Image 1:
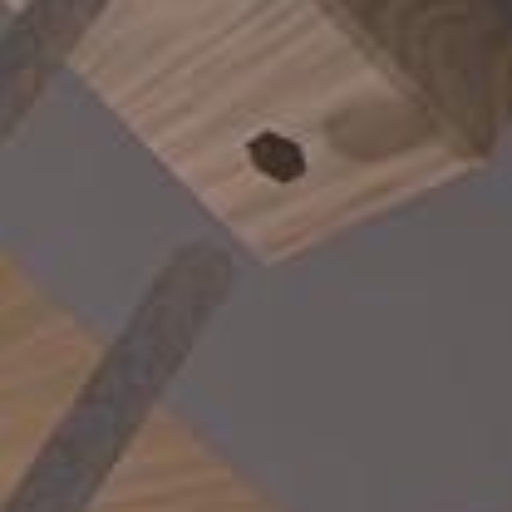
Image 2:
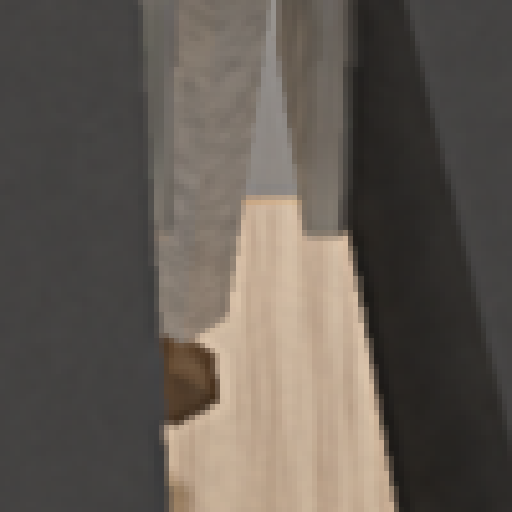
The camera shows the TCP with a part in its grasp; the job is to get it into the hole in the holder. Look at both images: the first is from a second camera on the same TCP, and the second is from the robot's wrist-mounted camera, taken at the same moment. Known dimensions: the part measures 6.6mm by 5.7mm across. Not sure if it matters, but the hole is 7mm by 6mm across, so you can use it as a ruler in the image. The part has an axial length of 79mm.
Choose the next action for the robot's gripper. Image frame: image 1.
It's lined up and straight, so slide it straight in.
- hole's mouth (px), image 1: [277, 157]
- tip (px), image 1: [208, 260]
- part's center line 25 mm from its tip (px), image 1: [83, 449]
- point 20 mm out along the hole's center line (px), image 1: [183, 298]
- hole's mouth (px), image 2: [174, 378]
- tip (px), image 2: [181, 296]
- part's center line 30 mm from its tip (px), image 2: [202, 90]
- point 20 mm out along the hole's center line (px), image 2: [185, 264]
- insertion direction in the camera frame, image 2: [0.00, 0.53, 0.85]
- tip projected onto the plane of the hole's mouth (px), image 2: [173, 378]
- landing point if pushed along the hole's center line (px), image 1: [277, 157]
